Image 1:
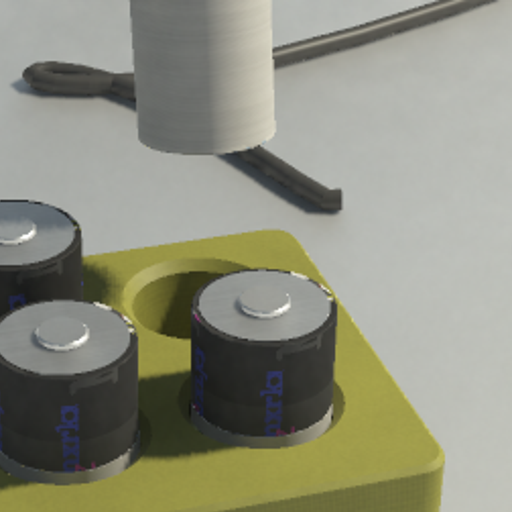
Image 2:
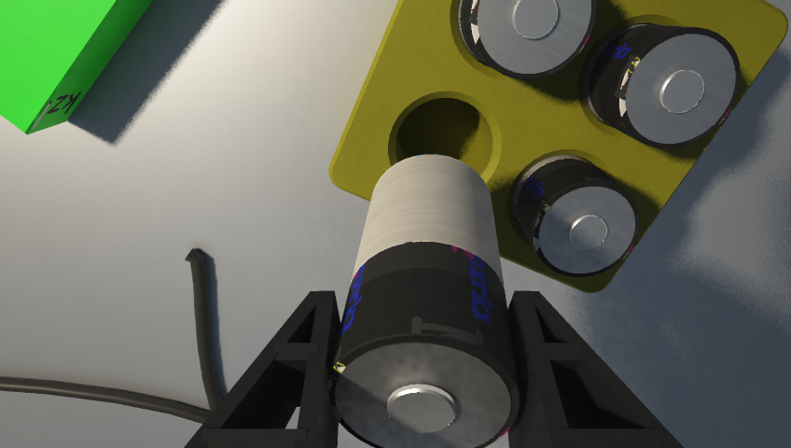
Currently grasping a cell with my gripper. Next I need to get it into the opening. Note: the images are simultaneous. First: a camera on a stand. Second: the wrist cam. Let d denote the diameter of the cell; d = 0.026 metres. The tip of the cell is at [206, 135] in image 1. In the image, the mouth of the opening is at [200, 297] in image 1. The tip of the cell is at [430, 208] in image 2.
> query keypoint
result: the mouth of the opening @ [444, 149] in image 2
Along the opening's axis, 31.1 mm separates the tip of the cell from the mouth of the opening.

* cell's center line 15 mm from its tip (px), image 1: [202, 56]
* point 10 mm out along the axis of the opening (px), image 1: [200, 253]
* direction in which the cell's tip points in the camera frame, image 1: [0.03, 0.89, 0.46]
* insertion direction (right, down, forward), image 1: [-0.04, 0.78, 0.62]
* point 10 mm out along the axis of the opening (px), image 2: [448, 159]
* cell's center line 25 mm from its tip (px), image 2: [427, 283]
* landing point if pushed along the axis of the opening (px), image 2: [423, 166]
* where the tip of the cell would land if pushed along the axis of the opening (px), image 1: [204, 278]
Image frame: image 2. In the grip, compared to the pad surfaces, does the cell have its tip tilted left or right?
right
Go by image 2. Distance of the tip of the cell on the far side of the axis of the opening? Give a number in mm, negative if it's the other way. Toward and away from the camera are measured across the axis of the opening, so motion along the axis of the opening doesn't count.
3.1
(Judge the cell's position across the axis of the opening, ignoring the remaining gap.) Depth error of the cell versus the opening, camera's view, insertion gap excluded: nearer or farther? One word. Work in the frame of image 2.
farther
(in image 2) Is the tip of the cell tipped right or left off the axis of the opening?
right
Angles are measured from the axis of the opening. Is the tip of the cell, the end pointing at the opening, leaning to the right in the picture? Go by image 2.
Yes
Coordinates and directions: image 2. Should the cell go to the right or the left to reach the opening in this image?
The right
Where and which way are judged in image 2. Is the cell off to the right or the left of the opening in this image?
The left
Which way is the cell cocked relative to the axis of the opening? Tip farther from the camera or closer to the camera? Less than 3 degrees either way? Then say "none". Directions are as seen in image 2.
closer
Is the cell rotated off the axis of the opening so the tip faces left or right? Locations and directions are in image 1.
right
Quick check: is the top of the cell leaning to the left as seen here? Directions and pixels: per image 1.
Yes.
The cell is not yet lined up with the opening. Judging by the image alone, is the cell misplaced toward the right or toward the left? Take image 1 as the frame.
Toward the right
